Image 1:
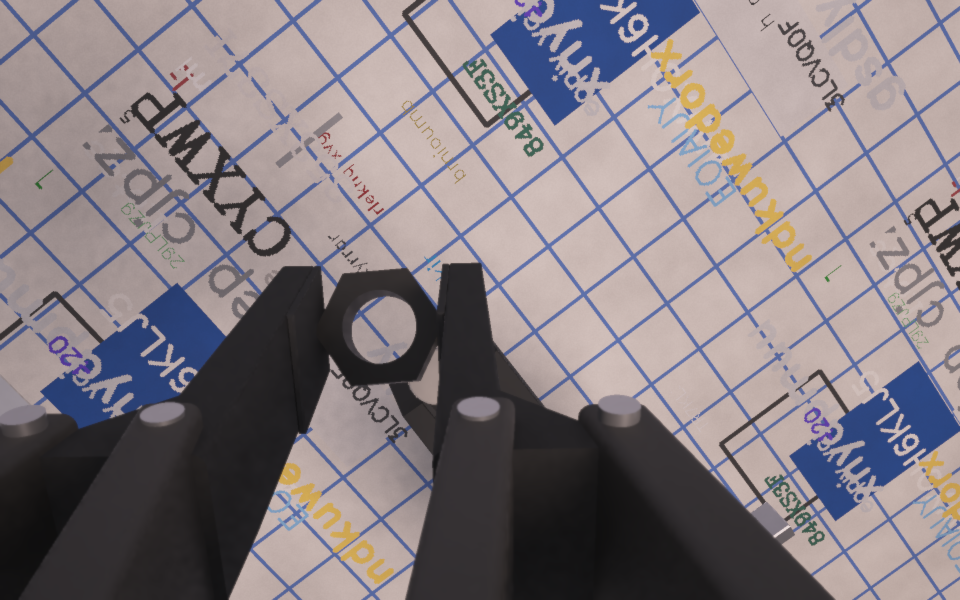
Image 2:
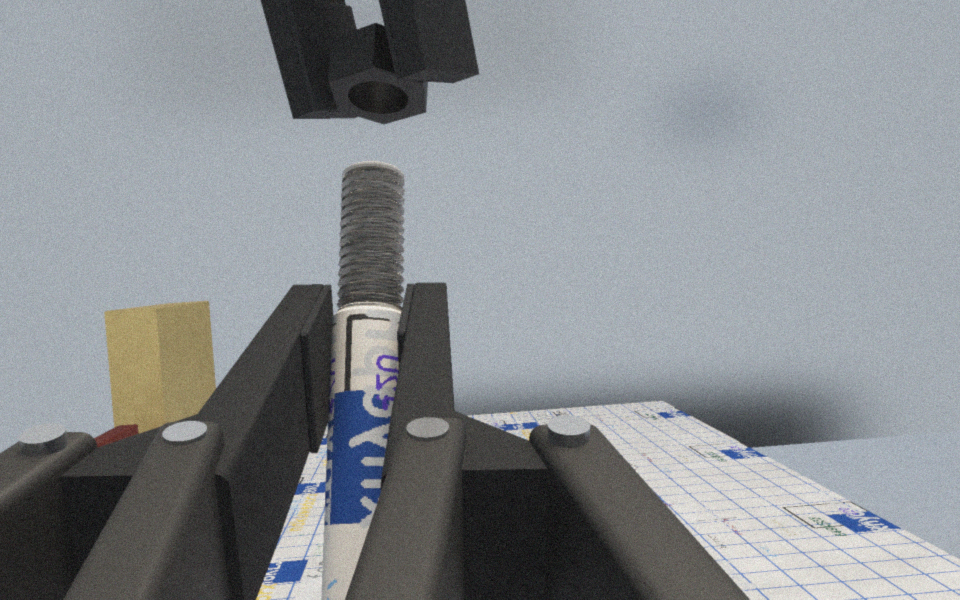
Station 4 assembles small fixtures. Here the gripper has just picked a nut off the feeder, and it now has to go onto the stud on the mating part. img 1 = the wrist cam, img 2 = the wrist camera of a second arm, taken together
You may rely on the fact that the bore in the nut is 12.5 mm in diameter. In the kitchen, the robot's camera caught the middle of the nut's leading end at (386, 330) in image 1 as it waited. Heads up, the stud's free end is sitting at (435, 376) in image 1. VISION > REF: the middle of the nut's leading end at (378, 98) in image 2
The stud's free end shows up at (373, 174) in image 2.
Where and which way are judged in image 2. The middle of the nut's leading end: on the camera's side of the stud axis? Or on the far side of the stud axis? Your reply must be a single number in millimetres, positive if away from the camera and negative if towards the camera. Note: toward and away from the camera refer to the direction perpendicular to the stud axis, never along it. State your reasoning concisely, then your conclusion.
Leading end at (378, 98), stud at (373, 174)
Gap along the axis ≈ 22.9 mm
Pushed straight on, it lands at (376, 199)
Its miss has a component of 24.6 px away from the camera
Scale that way ≈ 2.27 px/mm
Offset = 24.6 / 2.27 = 10.8 mm
Answer: 10.8

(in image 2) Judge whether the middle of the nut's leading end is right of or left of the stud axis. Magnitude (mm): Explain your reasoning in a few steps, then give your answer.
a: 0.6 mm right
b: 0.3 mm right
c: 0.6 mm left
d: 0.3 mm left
Leading end at (378, 98), stud at (373, 174)
Gap along the axis ≈ 22.9 mm
Pushed straight on, it lands at (376, 199)
Its miss has a component of 3.4 px right
Scale that way ≈ 5.24 px/mm
Offset = 3.4 / 5.24 = 0.6 mm
Answer: a

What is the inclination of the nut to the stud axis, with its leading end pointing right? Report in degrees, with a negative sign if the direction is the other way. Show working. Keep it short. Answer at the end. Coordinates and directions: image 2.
Leading end at (378, 98)
10 mm back along its center line: (381, 56)
If it were straight, that would be at (379, 56)
The difference has a component of 2.3 px right
At about 4.79 px/mm, that's 2.3 / 4.79 = 0.5 mm
Its tail end leans asin(0.5 / 10) = 3° that way, so its leading end points left
Answer: -3
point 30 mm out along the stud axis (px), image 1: (418, 378)
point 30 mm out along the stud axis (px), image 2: (376, 36)
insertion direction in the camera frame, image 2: [0.02, 0.95, -0.30]
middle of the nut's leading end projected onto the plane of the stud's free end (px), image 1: (403, 335)
